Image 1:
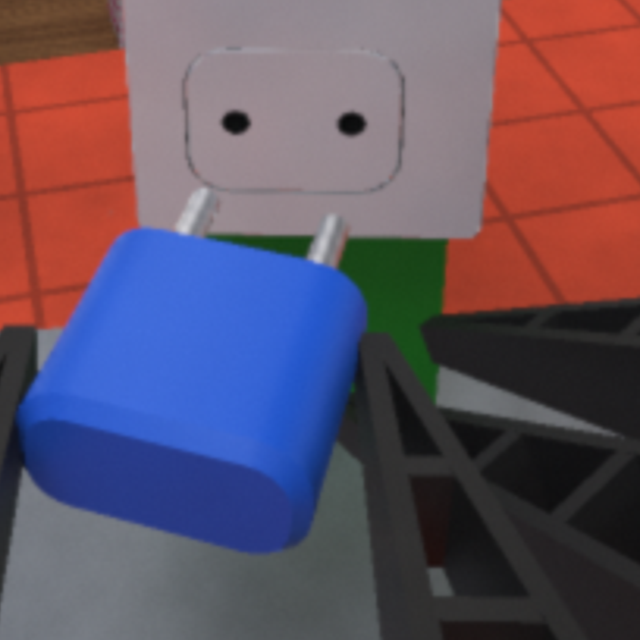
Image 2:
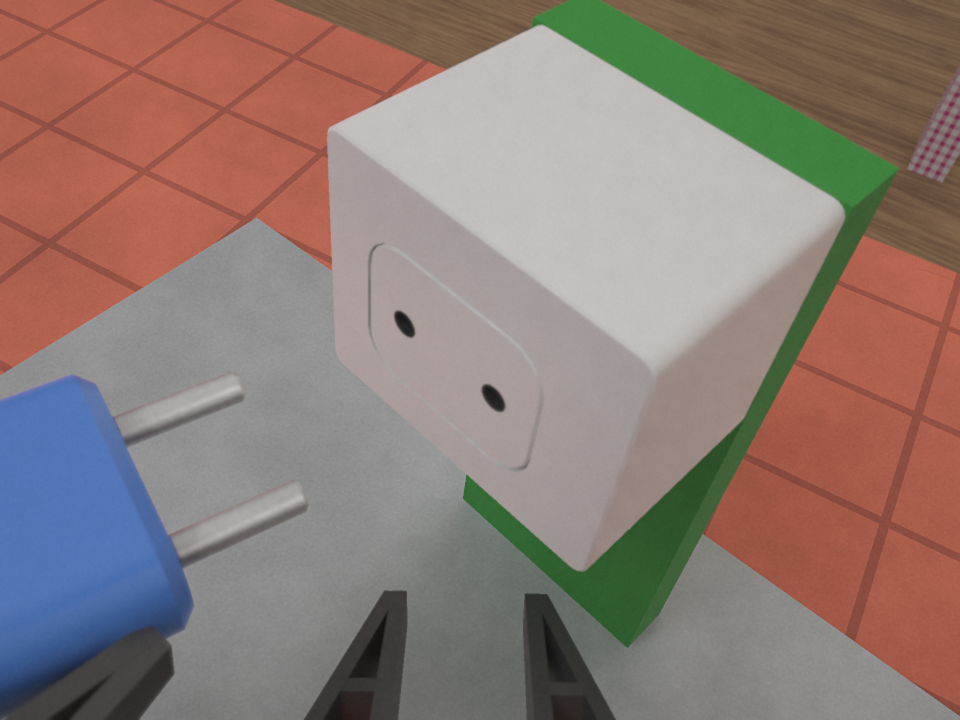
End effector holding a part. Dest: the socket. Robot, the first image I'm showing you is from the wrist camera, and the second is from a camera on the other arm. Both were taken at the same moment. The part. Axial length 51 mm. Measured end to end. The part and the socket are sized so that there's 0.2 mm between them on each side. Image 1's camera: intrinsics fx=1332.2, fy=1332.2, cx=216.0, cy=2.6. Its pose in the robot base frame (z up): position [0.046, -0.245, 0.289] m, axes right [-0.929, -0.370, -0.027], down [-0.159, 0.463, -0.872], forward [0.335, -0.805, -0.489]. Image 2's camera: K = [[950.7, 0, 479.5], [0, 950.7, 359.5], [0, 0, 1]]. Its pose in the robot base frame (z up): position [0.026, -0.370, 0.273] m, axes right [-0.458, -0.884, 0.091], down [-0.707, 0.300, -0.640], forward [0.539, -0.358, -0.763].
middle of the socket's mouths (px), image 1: [293, 123]
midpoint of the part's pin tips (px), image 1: [270, 211]
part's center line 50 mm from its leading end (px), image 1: [157, 480]
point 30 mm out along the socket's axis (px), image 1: [290, 241]
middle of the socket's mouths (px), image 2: [447, 360]
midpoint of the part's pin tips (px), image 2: [270, 437]
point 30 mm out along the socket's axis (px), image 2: [286, 474]
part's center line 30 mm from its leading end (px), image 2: [32, 537]
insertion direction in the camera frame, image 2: [0.70, -0.50, 0.51]
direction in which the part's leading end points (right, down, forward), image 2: [0.84, -0.36, 0.41]
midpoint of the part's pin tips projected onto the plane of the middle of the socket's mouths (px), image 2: [436, 325]
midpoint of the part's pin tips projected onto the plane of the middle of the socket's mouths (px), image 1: [275, 96]
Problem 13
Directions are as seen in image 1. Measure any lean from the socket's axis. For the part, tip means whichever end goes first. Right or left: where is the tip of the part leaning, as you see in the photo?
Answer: right
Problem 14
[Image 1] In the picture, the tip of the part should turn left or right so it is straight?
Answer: left
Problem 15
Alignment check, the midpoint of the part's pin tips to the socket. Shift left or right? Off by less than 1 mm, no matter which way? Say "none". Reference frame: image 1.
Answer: right
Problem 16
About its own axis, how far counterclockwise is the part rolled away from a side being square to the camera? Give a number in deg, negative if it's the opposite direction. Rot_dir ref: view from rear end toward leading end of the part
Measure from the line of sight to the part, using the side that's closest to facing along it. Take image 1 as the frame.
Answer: 16
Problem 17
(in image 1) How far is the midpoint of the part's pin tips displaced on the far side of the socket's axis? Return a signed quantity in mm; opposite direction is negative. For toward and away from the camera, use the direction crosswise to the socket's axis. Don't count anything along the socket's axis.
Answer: -5.1
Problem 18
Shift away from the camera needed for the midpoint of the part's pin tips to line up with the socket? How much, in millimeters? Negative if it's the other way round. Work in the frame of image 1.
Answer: 5.1
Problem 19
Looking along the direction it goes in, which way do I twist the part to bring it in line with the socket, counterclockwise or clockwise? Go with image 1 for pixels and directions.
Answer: Twist it 3° counterclockwise.
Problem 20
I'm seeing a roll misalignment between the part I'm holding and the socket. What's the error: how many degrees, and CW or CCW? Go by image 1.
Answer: 3° CW
